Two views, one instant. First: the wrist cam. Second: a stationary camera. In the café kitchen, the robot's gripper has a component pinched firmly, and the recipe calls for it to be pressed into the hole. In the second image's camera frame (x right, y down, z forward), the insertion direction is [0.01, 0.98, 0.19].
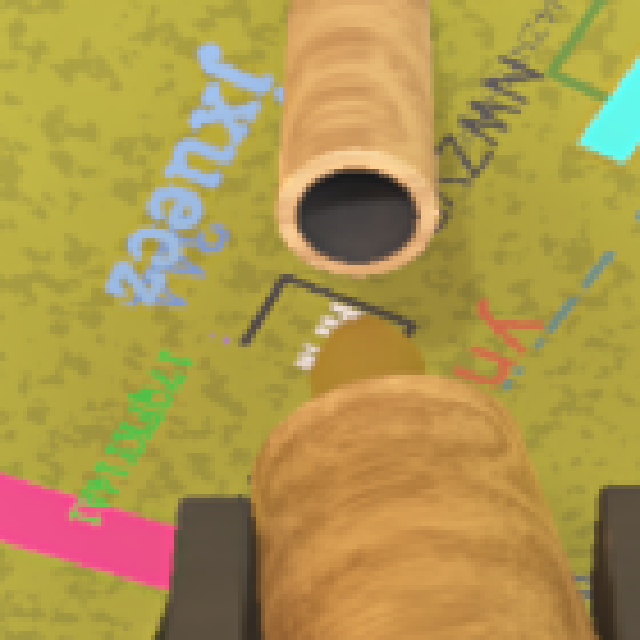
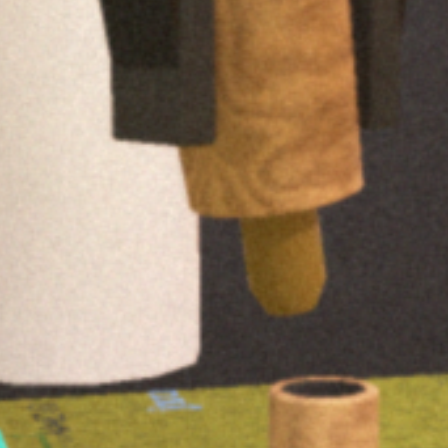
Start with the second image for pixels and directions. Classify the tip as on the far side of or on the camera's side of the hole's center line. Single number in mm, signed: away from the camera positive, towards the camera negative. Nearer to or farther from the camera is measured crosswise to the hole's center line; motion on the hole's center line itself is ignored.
5

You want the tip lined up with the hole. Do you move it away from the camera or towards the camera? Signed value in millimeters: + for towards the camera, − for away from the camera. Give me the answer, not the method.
5

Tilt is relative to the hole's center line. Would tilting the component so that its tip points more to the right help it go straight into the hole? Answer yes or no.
no

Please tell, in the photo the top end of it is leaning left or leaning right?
left

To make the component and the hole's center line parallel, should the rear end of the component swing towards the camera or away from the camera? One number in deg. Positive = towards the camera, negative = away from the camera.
-5.8

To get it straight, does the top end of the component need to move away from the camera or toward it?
Away
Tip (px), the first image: (359, 343)
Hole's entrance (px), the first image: (357, 217)
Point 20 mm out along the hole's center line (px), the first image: (355, 350)
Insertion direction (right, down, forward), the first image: [-0.02, -0.74, 0.67]
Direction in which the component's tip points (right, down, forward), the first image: [-0.17, -0.73, 0.66]
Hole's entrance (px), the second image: (323, 388)
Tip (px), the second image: (291, 308)
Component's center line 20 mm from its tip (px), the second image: (273, 182)
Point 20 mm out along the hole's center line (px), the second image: (323, 259)
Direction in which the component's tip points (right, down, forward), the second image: [0.14, 0.95, 0.28]
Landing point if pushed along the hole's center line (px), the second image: (291, 381)
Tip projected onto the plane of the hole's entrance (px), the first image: (360, 269)
